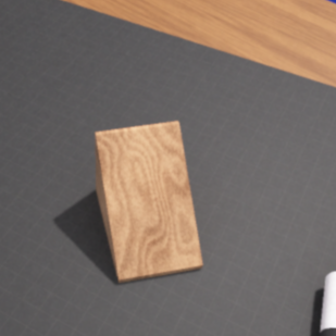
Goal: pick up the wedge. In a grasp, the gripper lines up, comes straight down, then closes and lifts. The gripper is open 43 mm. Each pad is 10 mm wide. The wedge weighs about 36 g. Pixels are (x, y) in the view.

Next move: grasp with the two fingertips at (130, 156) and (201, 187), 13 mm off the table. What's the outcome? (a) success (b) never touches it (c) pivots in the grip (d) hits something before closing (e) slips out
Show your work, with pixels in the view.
Way in: clear.
The fingers overlap it by 31 mm from their tips.
They meet a corner or a slope.
That's too steep for friction to hold.
Answer: e
